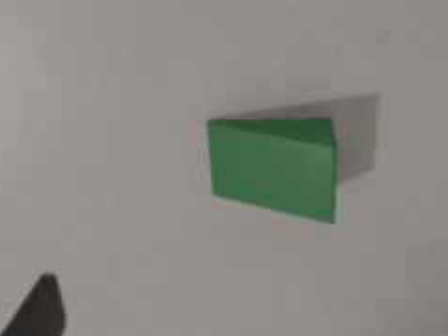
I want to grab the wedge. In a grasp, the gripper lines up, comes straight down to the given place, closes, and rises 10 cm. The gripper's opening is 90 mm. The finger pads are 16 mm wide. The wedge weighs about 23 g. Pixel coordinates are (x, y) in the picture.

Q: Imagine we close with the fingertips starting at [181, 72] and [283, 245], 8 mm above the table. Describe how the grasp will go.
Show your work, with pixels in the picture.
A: Way in: clear.
The fingers overlap it by 8 mm from their tips.
They meet a corner or a slope.
That's too steep for friction to hold.
Answer: It slips out of the fingers as they lift.
